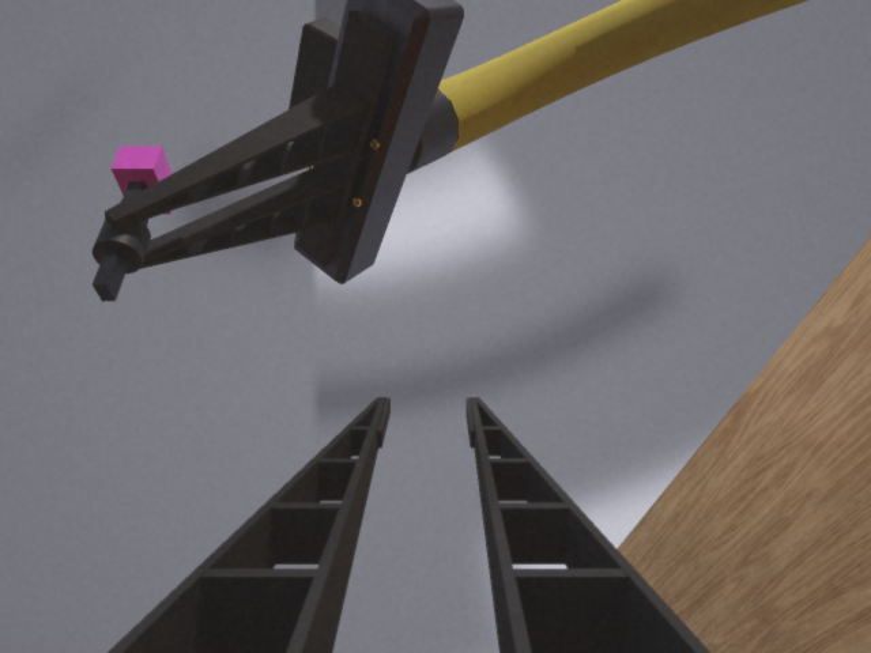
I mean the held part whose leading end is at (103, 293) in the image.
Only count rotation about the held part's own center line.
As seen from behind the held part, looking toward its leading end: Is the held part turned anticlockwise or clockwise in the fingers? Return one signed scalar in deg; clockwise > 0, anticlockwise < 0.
16
